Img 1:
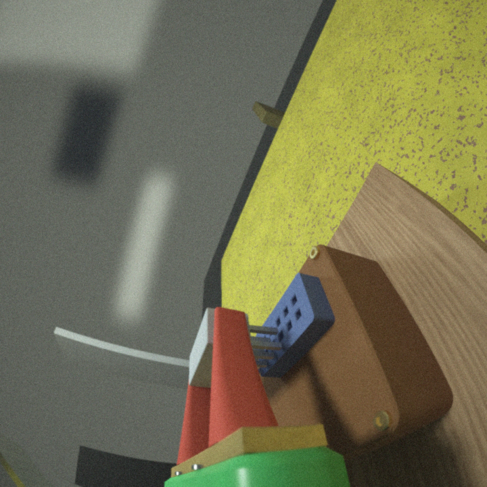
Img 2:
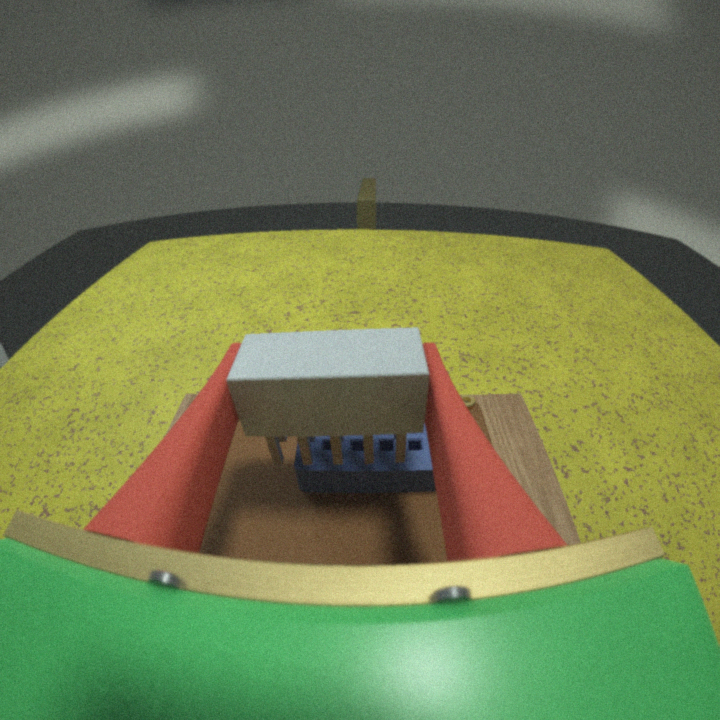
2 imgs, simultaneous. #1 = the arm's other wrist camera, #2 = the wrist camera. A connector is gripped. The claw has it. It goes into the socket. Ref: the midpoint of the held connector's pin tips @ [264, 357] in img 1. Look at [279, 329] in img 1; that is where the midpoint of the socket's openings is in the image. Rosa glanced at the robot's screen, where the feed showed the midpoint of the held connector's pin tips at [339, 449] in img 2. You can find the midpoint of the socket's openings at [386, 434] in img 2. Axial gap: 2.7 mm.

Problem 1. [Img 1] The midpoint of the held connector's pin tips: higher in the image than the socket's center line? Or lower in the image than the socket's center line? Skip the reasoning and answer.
Lower
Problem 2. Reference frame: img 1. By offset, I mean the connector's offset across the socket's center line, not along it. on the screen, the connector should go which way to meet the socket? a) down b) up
b
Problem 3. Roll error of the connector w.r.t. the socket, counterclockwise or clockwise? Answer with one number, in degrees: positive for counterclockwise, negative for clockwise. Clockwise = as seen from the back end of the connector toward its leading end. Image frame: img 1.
0.5
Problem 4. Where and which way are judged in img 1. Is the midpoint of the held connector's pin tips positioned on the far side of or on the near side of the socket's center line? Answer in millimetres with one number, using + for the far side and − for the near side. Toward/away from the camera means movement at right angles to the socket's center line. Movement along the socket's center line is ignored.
6.1
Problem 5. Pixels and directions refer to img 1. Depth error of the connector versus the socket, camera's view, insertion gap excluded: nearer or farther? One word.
farther
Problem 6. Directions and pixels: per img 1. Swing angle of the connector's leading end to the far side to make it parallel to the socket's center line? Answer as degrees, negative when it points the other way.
0.9
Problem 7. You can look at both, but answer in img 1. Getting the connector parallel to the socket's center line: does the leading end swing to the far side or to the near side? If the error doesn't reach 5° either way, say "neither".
neither
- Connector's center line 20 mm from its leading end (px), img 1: [223, 353]
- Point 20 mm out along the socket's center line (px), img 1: [238, 323]
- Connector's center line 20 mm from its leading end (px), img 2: [332, 394]
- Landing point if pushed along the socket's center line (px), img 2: [339, 455]
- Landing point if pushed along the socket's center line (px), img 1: [269, 357]
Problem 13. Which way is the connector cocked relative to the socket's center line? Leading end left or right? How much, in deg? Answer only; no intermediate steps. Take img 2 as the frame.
1.9° right
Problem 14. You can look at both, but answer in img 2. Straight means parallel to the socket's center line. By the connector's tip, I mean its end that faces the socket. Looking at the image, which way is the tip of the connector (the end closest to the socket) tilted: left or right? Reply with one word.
right
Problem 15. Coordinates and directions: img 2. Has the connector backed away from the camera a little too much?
No
